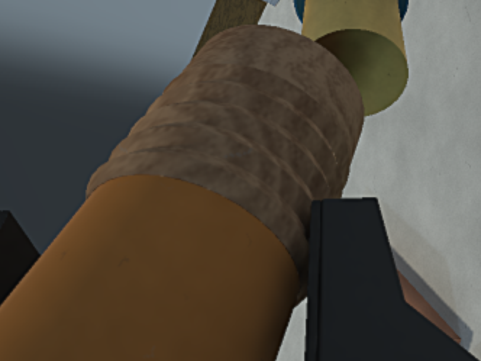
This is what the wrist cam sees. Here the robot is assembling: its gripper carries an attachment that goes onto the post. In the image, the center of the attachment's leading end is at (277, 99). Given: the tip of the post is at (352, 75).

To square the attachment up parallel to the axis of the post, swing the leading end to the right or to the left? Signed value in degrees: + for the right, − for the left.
-14
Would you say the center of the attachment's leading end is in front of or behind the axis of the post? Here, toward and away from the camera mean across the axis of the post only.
behind
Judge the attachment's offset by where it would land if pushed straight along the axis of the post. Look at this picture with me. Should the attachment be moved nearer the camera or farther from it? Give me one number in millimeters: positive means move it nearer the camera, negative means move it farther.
+2 mm
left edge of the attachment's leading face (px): (194, 79)
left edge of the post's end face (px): (296, 72)
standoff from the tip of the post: 0.004 m
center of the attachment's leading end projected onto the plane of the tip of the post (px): (279, 83)
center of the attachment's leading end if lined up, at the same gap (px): (352, 91)
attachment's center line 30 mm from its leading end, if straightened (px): (247, 287)
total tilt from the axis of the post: 15°
